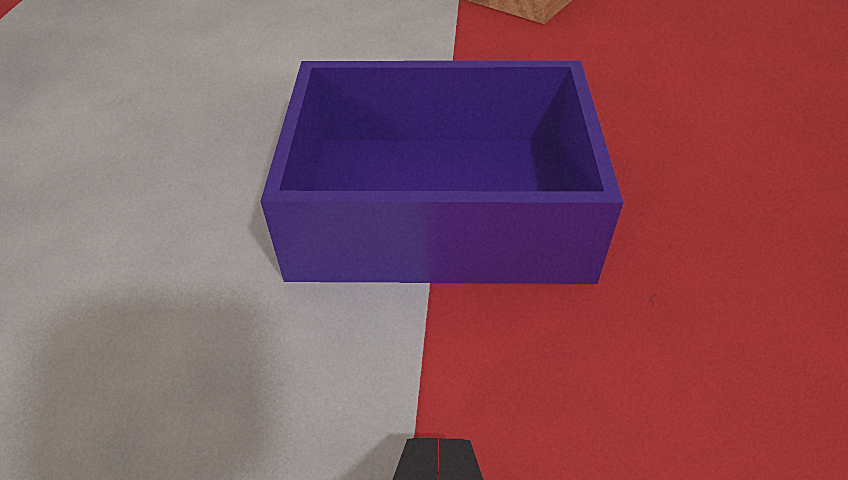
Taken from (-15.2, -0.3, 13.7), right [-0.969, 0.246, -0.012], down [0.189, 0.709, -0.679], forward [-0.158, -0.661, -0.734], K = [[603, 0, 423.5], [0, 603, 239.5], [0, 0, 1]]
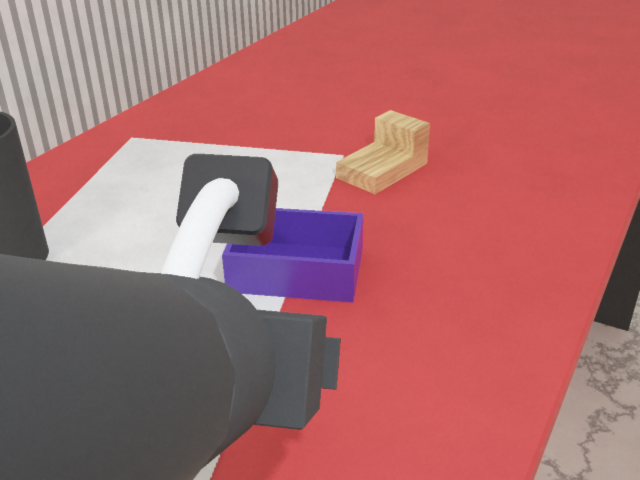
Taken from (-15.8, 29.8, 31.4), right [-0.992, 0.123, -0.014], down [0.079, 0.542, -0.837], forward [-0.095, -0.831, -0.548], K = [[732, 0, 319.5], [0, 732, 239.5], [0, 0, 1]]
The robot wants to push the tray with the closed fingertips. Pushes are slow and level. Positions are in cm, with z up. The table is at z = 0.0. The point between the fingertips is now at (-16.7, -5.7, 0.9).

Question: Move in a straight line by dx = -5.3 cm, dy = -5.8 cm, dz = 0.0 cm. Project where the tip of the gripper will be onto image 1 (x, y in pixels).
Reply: (560, 218)

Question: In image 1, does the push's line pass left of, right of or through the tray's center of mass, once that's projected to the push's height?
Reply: Right of it

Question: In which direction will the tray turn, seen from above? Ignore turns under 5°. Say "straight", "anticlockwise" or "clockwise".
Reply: anticlockwise
